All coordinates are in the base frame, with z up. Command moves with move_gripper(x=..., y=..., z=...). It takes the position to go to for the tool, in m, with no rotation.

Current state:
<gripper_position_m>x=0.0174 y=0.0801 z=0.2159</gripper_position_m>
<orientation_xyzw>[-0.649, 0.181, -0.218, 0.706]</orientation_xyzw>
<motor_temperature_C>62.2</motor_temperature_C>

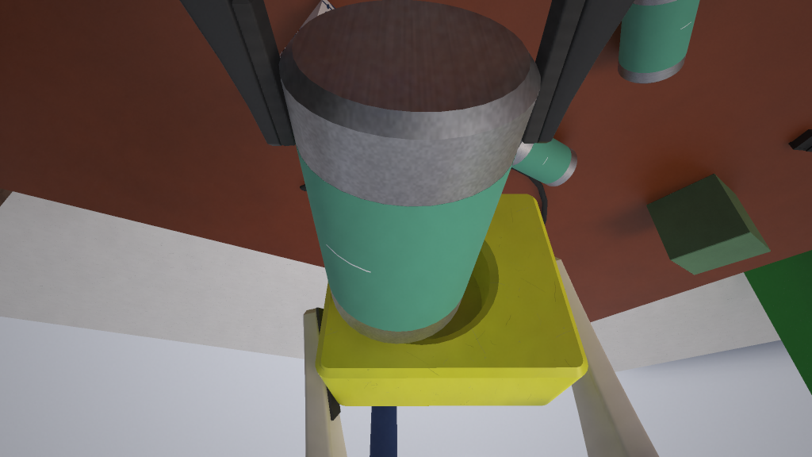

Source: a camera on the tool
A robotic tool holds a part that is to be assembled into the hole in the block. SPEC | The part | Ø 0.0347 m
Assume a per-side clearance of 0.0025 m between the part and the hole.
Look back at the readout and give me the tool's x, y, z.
x=0.0174 y=0.0801 z=0.2159
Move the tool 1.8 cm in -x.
move_gripper(x=-0.0006, y=0.0801, z=0.2159)
